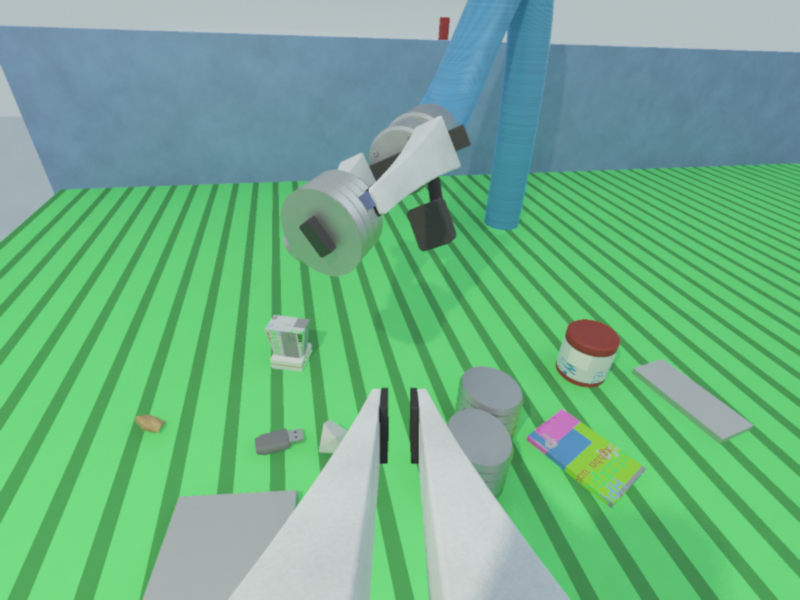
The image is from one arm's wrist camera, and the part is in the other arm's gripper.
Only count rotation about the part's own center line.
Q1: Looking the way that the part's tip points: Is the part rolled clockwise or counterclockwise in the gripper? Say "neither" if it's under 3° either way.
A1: clockwise
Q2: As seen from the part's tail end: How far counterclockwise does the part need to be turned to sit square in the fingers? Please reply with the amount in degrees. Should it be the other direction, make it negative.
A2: 8
